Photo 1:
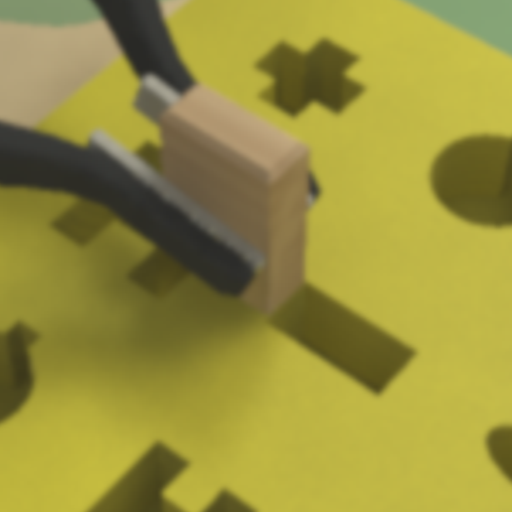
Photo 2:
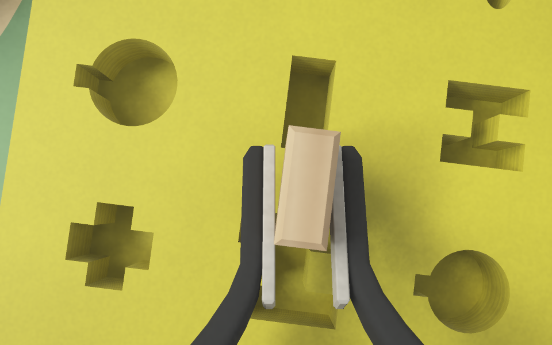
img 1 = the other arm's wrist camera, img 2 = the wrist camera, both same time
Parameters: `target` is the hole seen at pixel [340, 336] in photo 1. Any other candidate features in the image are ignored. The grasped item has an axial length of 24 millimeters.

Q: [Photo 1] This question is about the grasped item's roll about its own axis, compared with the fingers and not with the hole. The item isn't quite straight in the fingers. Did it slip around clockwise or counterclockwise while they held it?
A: It slipped around clockwise, 7 degrees.

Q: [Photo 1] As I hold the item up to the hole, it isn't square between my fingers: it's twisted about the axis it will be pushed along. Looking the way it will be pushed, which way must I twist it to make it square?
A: Counterclockwise

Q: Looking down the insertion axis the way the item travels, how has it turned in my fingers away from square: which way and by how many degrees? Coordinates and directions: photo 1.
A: Clockwise, 7 degrees

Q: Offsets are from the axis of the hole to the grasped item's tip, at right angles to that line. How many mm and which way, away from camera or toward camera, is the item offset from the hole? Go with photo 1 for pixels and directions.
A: 9.0 mm away from the camera.

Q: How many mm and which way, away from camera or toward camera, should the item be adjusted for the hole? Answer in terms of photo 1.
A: 9.0 mm toward the camera.

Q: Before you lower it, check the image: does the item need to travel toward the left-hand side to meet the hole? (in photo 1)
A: No
